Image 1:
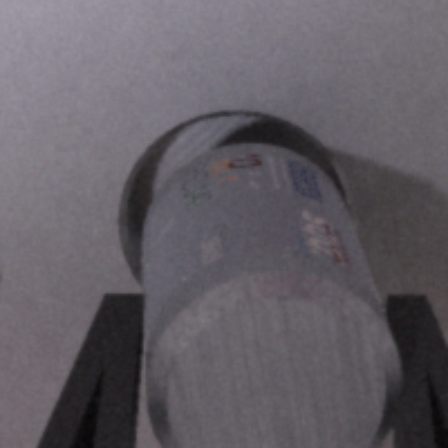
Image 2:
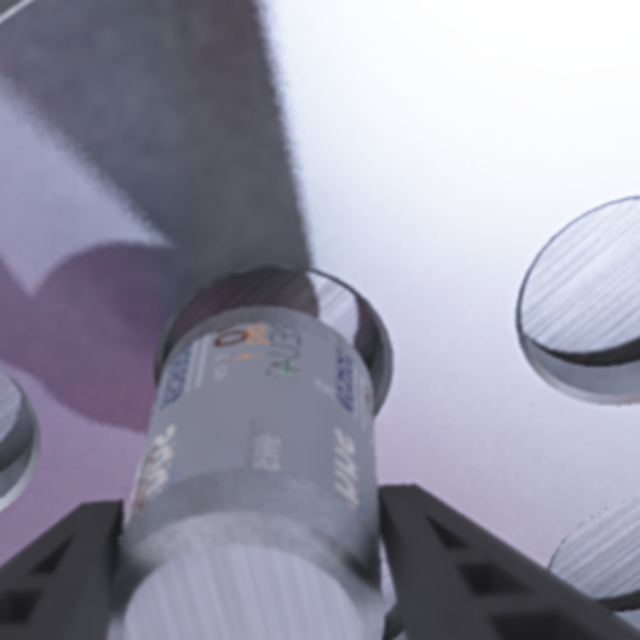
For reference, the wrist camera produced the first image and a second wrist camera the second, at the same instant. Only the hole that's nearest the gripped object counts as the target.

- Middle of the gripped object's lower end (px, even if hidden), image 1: [246, 236]
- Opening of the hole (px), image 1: [237, 224]
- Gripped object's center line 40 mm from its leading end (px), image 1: [276, 396]
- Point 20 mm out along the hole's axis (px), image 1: [234, 291]
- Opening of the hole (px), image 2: [274, 371]
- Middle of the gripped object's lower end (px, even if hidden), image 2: [266, 390]
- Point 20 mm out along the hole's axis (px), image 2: [282, 470]
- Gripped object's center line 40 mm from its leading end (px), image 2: [243, 632]
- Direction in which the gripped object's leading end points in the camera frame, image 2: [0.02, -0.47, 0.88]
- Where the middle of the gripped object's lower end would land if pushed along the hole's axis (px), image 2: [265, 372]
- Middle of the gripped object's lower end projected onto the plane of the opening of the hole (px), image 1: [246, 223]

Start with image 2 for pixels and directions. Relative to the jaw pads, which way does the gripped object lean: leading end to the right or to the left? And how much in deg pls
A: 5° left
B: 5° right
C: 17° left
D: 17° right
B

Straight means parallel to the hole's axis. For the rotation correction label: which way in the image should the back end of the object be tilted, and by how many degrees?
Right, 5°

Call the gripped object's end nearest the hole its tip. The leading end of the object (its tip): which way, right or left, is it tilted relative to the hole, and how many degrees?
Right, 5°

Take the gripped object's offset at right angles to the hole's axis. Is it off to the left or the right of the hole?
left
